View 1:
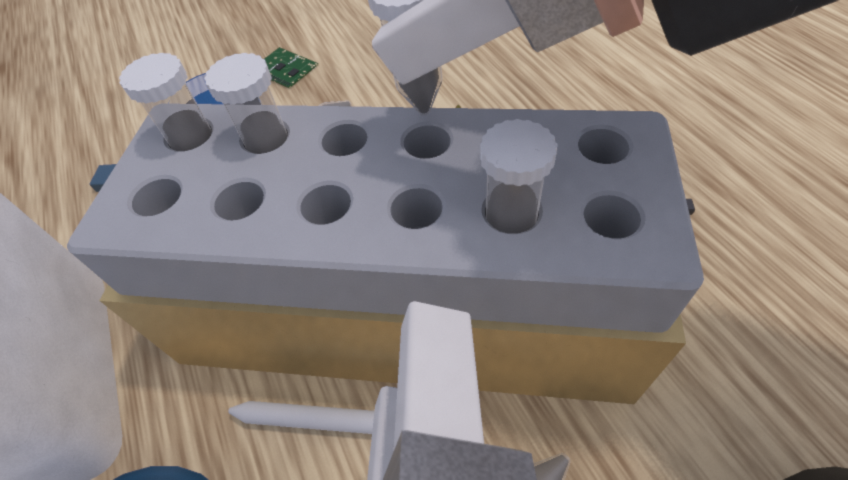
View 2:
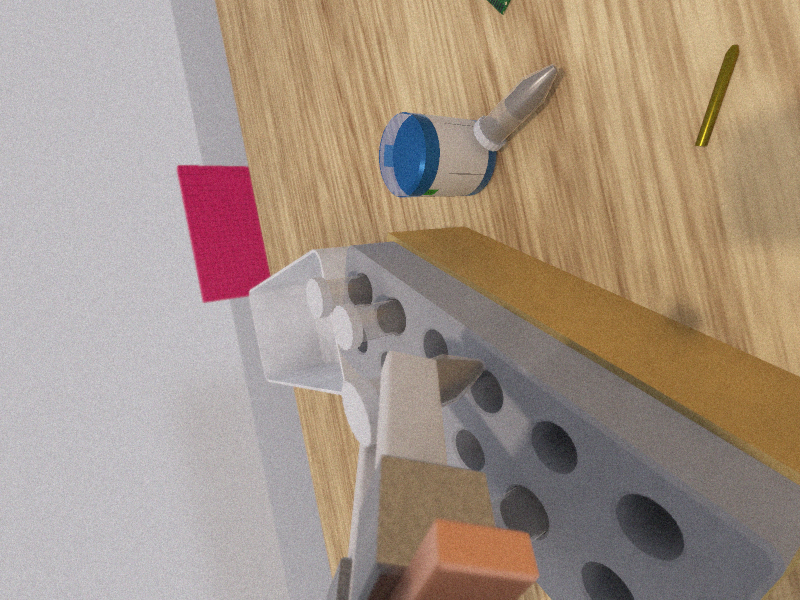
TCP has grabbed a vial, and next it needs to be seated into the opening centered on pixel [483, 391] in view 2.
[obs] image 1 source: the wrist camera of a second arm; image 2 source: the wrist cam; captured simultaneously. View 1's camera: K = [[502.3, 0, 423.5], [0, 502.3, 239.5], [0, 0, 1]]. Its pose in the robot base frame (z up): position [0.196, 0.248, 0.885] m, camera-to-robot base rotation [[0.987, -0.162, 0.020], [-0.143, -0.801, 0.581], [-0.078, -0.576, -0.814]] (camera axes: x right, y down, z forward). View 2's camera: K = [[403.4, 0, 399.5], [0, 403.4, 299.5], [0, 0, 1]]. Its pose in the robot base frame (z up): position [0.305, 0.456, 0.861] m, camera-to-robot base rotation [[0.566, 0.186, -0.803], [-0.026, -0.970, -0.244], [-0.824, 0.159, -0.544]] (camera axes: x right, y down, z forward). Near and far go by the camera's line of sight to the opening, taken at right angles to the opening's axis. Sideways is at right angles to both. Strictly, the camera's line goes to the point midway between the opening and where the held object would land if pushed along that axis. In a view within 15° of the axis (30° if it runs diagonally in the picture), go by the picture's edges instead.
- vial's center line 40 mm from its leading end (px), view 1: (407, 18)
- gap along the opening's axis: 0.27 cm
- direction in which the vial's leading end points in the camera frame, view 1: [0.13, 0.50, 0.86]
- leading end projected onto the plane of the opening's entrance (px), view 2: (486, 363)
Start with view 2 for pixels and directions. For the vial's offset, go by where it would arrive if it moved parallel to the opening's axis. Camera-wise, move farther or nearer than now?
Farther
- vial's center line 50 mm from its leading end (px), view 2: (359, 412)
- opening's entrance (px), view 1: (426, 139)
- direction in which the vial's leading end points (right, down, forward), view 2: [0.86, -0.22, 0.47]
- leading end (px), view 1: (424, 111)
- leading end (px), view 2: (481, 364)
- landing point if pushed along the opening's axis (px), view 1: (425, 117)
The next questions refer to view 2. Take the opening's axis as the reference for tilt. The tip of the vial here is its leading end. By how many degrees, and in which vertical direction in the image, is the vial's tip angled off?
2° up
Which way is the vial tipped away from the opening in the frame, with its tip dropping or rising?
rising
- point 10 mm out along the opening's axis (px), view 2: (464, 399)
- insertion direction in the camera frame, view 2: [0.82, -0.16, 0.54]
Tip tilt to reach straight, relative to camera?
6° away from the camera.
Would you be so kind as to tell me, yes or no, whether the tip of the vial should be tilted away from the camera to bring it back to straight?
Yes
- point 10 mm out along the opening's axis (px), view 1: (424, 118)
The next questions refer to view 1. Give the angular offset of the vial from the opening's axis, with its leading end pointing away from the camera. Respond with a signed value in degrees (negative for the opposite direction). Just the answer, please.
5
